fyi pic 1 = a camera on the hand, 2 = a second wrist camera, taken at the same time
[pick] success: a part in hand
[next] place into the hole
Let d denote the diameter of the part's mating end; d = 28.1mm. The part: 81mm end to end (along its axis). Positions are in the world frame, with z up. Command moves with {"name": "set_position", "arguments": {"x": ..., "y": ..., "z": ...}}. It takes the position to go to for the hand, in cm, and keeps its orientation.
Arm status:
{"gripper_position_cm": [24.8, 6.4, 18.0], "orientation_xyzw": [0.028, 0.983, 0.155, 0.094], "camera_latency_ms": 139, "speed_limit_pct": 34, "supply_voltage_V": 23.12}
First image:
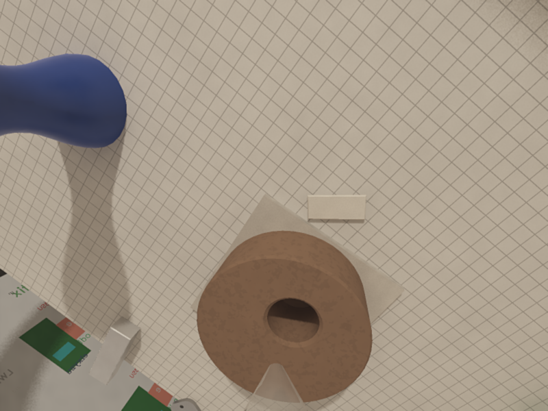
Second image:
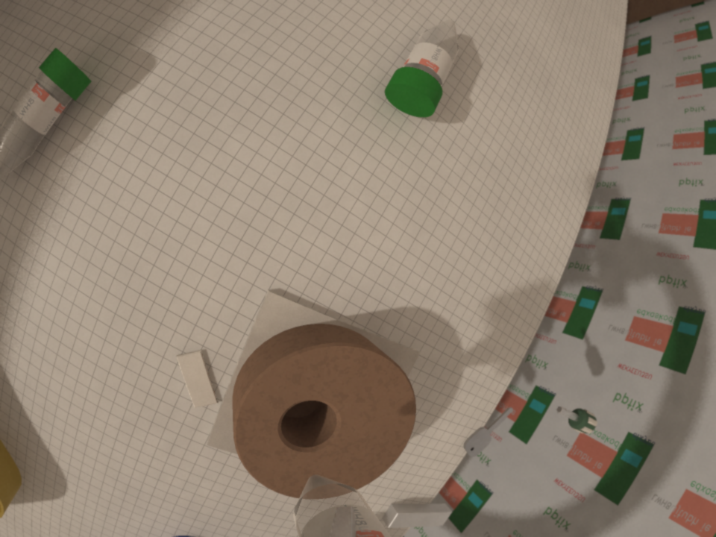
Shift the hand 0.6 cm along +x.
{"name": "set_position", "arguments": {"x": 25.4, "y": 6.4, "z": 18.0}}

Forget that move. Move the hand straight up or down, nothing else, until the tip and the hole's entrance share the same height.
{"name": "set_position", "arguments": {"x": 24.8, "y": 6.4, "z": 14.0}}

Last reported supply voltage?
23.12 V
